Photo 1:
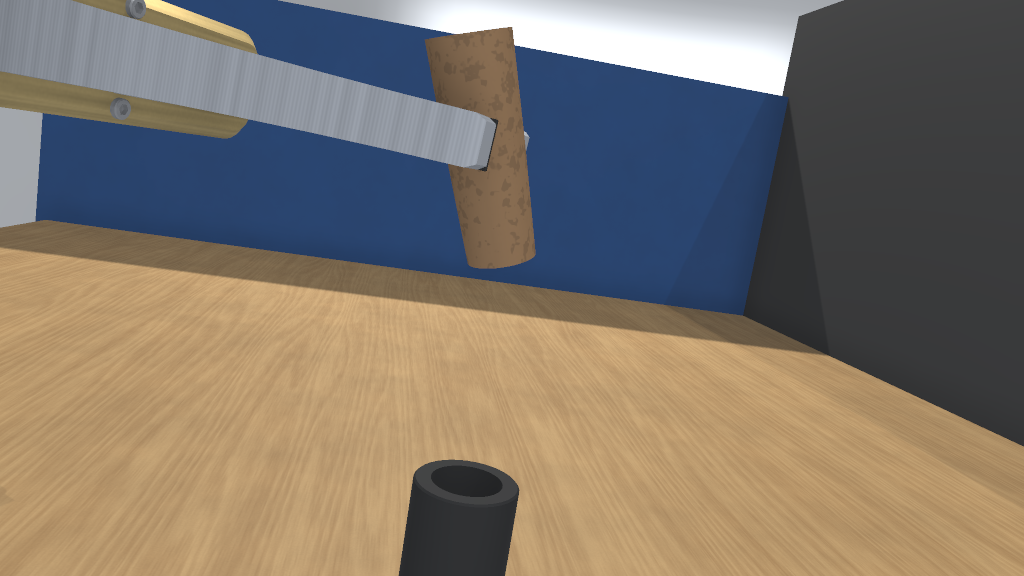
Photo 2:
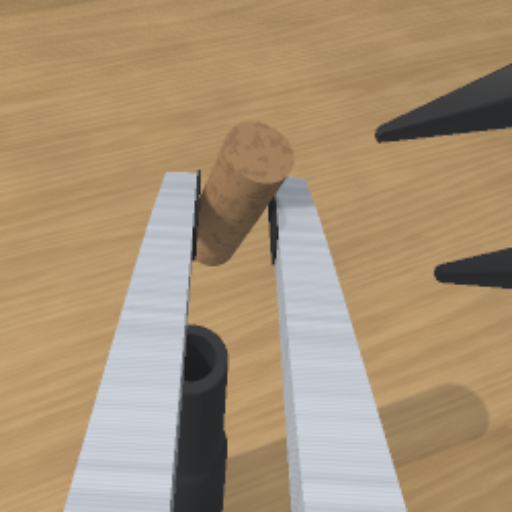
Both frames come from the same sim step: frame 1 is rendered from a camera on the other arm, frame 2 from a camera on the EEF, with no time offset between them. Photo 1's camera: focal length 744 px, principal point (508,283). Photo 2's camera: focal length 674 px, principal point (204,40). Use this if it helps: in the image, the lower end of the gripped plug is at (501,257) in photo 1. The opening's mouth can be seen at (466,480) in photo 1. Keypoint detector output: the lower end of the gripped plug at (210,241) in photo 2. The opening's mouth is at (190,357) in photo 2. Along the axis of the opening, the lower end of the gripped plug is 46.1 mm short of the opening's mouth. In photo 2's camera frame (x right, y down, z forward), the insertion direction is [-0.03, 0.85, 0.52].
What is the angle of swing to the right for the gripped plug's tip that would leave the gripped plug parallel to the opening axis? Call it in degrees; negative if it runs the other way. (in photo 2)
13
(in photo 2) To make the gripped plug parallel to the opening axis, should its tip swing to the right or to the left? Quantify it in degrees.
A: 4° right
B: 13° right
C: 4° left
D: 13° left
B
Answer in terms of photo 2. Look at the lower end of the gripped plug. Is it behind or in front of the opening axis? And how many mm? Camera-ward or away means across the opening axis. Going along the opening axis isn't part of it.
behind, 0.9 mm
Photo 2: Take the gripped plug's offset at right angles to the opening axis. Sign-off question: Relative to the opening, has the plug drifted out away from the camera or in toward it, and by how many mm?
Out away from the camera, 0.9 mm
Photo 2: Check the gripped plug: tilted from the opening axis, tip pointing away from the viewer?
yes
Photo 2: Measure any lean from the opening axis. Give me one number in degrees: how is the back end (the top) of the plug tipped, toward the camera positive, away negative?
+14°
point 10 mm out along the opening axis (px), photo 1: (474,433)
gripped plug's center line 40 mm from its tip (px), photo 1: (468,34)
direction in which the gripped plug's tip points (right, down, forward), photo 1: [0.14, 0.94, 0.30]
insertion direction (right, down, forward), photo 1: [-0.16, 0.98, 0.14]
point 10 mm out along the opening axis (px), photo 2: (191,335)
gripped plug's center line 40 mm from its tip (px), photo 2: (259,151)
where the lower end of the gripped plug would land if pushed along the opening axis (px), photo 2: (205,354)
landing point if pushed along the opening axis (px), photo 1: (464,489)
